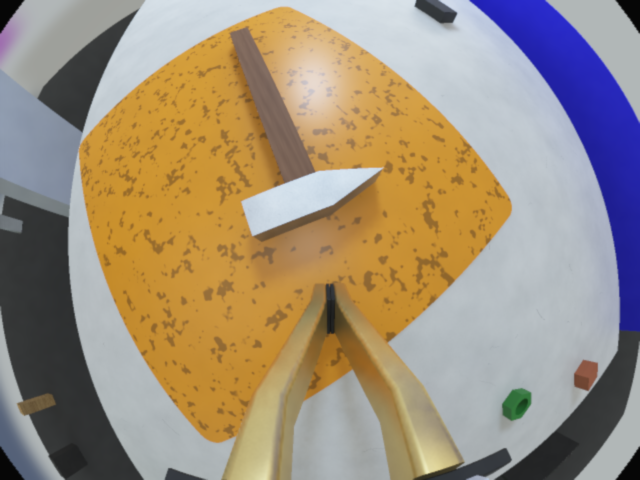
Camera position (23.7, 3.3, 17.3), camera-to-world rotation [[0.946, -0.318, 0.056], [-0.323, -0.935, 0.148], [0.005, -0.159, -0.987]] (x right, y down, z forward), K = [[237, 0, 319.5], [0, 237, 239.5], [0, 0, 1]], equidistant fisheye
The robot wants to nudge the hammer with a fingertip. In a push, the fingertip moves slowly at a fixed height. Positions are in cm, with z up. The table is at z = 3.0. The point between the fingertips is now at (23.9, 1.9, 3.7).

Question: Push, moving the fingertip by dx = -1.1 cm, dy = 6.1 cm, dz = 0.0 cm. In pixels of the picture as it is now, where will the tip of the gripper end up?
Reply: (278, 209)

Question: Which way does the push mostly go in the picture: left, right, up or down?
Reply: up

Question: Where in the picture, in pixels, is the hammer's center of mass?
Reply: (296, 181)

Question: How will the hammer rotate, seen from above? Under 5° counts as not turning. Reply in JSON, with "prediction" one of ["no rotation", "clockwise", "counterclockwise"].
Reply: {"prediction": "clockwise"}

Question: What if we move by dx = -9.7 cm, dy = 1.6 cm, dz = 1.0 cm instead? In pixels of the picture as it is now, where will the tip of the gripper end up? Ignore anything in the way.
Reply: (171, 320)

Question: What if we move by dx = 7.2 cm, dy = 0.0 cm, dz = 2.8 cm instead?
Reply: (460, 254)

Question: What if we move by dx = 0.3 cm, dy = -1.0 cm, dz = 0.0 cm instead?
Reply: (339, 314)
